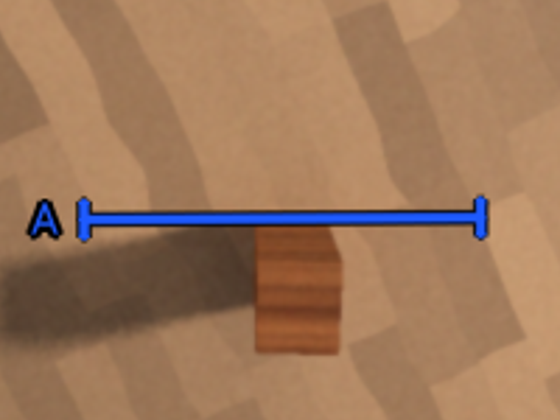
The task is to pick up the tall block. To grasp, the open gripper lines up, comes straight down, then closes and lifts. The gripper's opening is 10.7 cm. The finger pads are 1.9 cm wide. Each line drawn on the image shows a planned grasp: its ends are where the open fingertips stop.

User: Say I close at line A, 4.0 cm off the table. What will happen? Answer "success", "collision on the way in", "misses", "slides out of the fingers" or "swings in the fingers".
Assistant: success
